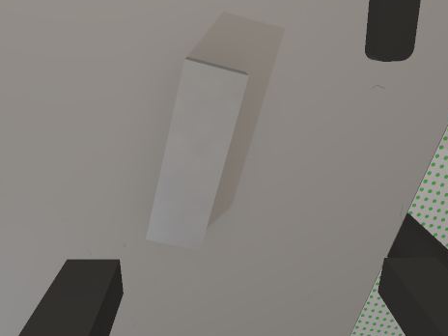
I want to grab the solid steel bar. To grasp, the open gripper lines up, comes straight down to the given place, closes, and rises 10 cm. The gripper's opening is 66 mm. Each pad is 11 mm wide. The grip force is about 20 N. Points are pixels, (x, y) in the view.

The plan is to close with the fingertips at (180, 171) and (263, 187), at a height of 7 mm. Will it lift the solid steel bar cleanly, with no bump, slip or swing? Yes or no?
No
